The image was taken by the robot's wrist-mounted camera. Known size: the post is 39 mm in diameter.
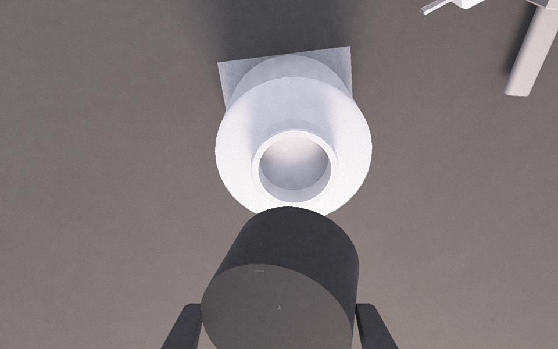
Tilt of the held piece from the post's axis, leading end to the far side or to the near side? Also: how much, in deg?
1 deg to the far side
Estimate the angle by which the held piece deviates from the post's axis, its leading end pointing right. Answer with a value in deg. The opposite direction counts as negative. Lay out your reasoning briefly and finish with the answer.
Leading end at (295, 261)
30 mm back along its center line: (274, 323)
If it were straight, that would be at (299, 325)
The difference has a component of 24.1 px left
At about 3.41 px/mm, that's 24.1 / 3.41 = 7.1 mm
Its tail end leans asin(7.1 / 30) = 14° that way, so its leading end points right
So: 14
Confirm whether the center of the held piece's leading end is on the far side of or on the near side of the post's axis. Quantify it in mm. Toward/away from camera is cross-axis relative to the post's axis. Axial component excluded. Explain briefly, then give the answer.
Leading end at (295, 261), post at (294, 171)
Gap along the axis ≈ 41.8 mm
Pushed straight on, it lands at (292, 203)
Its miss has a component of 31.7 px to the far side
Scale that way ≈ 1.99 px/mm
Offset = 31.7 / 1.99 = 15.9 mm
So: 15.9 mm to the far side
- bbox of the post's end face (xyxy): [252, 130, 337, 208]
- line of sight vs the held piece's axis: 39 deg
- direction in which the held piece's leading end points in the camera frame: [0.24, -0.41, 0.88]
